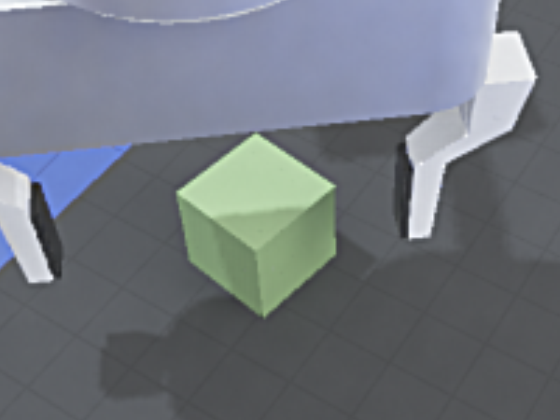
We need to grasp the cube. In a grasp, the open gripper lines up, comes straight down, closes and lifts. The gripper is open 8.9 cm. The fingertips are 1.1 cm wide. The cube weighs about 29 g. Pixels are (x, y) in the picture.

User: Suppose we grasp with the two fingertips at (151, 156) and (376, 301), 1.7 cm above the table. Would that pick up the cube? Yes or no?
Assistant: Yes
